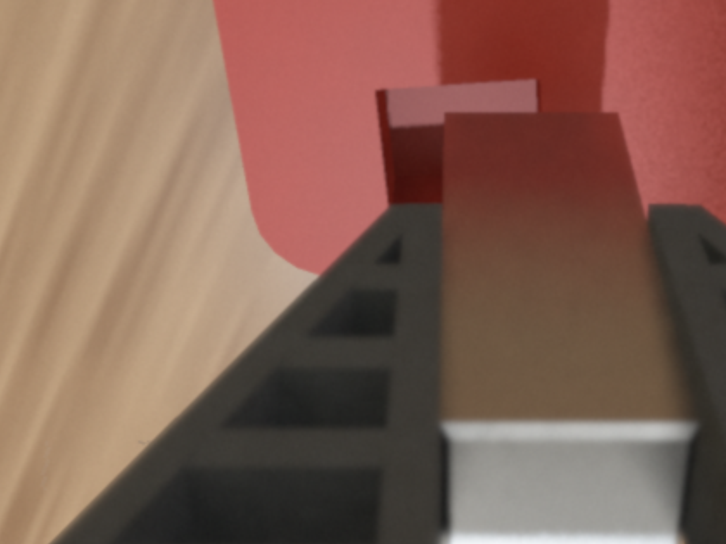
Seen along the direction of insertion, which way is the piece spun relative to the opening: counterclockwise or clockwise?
It's spun clockwise.
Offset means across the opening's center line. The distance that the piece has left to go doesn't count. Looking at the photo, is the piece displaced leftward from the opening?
No
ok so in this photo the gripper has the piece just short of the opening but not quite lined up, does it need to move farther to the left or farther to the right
farther to the left
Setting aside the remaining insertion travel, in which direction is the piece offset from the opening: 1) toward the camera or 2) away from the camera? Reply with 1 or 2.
1
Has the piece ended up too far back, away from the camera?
No
